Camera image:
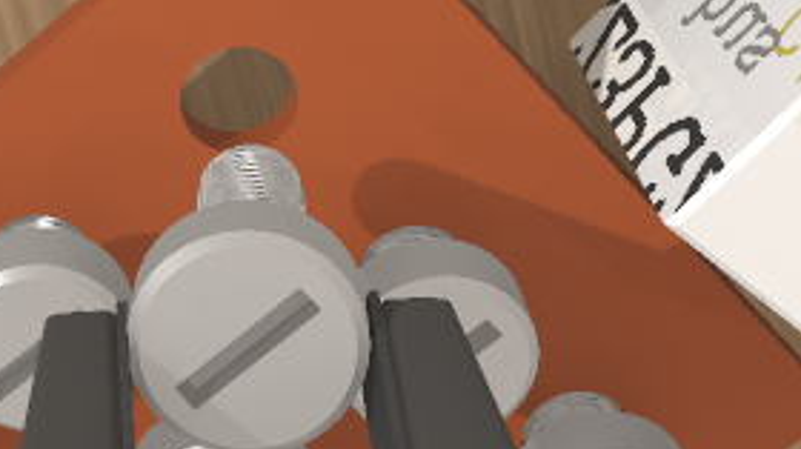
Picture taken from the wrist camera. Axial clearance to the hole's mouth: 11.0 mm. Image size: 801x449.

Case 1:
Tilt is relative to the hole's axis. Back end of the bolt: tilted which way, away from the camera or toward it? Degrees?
Toward the camera, 10°

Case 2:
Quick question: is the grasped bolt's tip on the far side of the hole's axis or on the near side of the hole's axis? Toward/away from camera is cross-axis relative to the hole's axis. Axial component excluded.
far side

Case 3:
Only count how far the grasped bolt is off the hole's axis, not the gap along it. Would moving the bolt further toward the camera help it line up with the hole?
Yes

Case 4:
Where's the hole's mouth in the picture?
x=239, y=100

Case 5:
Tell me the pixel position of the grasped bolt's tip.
x=251, y=191

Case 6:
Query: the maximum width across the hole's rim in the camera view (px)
118

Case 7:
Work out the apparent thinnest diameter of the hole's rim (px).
105

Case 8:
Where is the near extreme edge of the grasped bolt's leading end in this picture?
x=242, y=144

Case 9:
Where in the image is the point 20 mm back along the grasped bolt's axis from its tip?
x=248, y=284

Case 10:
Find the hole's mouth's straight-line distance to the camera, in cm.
17.8 cm

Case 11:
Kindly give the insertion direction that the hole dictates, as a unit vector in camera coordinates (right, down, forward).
[0.03, -0.45, 0.89]
